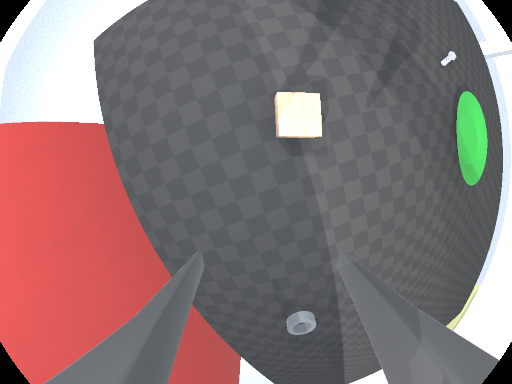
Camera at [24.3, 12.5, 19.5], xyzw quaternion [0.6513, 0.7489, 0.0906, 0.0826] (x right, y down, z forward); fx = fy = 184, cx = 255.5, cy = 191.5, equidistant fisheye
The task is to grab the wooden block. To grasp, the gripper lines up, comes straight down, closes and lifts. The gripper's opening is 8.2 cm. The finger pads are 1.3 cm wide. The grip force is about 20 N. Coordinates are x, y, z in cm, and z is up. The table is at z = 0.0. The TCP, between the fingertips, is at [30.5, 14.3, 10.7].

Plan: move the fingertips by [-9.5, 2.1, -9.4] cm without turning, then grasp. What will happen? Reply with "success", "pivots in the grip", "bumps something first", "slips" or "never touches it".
success
